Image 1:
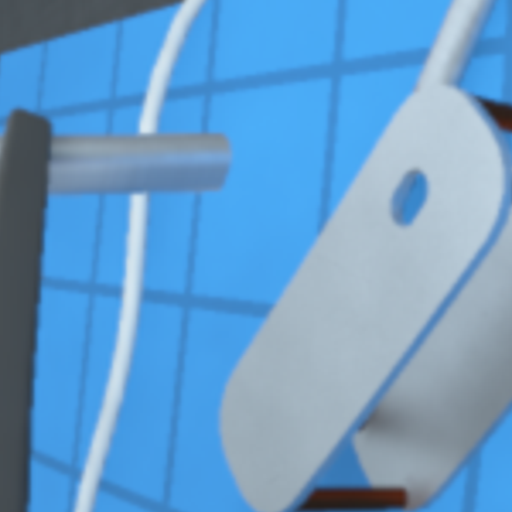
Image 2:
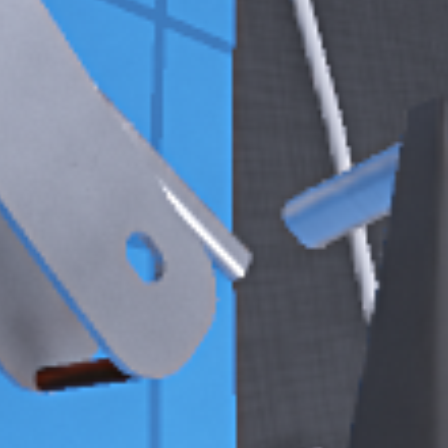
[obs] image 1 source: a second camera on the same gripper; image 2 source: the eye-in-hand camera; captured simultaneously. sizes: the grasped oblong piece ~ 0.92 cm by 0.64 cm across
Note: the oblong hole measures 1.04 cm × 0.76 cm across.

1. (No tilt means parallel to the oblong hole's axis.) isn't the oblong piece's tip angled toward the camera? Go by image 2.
no

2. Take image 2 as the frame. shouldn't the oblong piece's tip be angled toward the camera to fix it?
yes

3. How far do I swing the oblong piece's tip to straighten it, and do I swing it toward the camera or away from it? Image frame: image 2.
6°, toward the camera

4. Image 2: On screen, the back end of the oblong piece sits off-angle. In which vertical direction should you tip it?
Down
